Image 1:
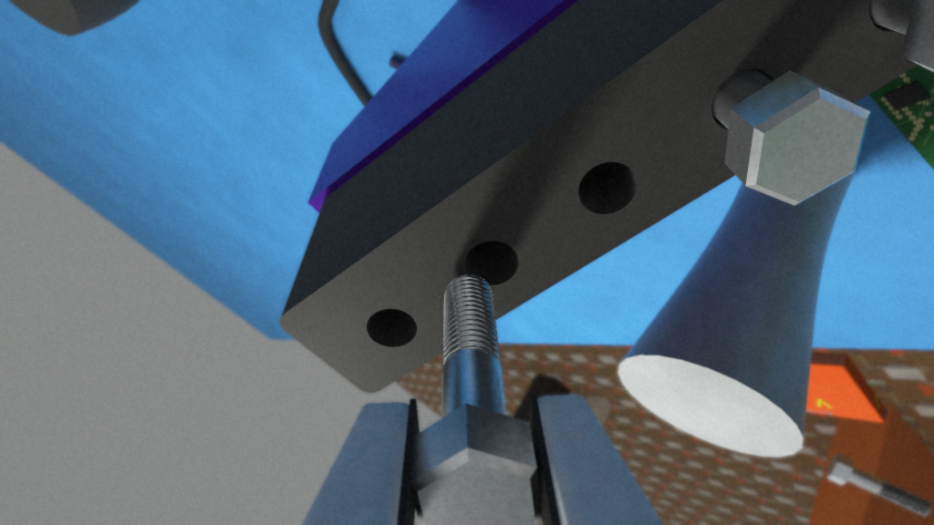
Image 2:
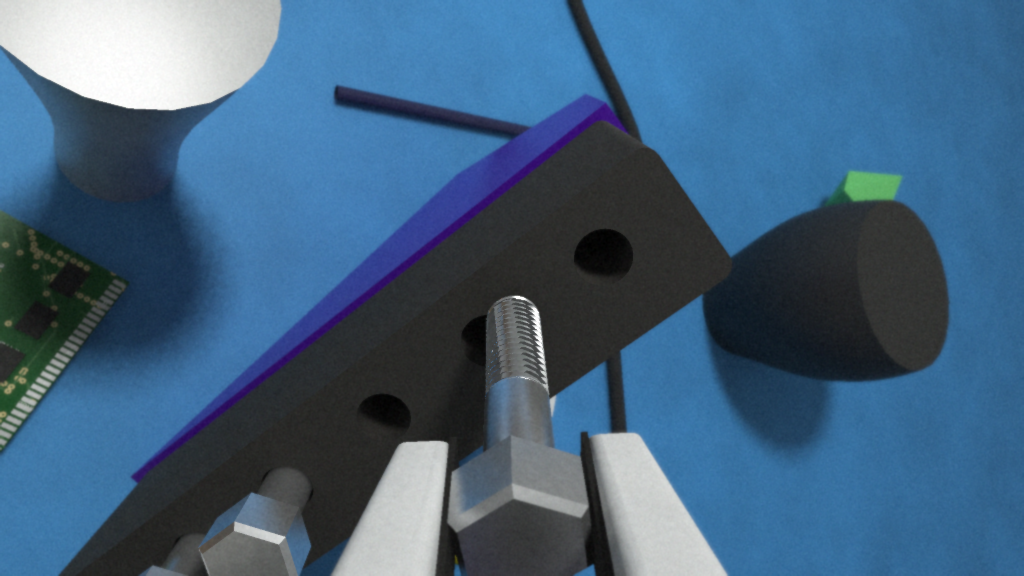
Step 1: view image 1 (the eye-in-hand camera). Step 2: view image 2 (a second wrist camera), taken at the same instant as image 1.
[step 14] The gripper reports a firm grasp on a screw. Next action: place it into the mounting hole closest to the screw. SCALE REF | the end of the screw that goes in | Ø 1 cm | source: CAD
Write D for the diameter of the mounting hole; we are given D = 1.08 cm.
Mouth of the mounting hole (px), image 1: [491, 263]
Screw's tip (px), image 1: [468, 294]
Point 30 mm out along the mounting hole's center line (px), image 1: [503, 370]
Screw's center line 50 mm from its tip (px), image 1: [476, 491]
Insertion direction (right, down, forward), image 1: [-0.03, -0.56, 0.83]
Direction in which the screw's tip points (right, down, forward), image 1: [-0.02, -0.45, 0.89]
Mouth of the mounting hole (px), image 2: [488, 341]
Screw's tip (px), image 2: [513, 317]
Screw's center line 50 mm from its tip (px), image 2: [522, 533]
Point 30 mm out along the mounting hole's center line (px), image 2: [483, 425]
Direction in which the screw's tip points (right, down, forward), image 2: [-0.02, -0.45, 0.89]
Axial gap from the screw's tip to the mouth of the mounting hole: 2.5 mm
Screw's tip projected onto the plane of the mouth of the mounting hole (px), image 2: [513, 312]
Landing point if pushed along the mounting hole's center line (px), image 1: [468, 287]
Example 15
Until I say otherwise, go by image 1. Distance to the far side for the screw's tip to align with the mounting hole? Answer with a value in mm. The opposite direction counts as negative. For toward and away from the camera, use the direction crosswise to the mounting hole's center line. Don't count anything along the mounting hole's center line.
-5.4
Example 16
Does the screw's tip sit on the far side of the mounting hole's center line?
Yes
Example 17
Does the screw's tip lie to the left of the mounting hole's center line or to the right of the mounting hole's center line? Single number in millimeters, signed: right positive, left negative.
-5.1
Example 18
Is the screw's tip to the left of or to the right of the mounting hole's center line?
Left
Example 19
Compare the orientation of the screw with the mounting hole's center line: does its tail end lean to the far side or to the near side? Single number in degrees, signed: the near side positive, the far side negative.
7
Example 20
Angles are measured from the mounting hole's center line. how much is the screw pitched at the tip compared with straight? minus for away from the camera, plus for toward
-7°
